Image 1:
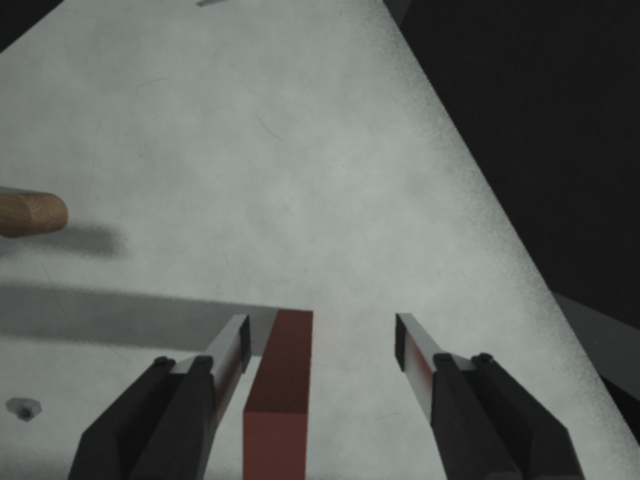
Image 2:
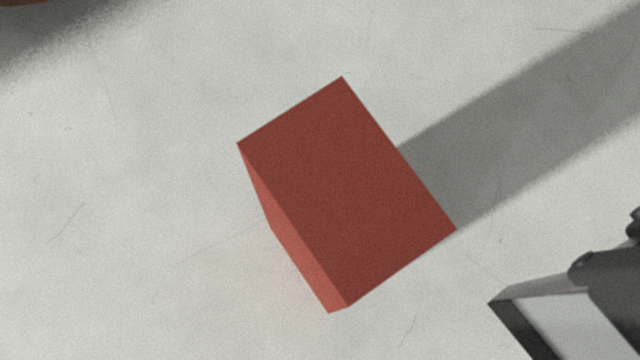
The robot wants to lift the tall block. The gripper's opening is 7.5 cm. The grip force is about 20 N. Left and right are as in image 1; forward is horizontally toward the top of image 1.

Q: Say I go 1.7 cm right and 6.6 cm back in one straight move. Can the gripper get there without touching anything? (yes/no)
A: no
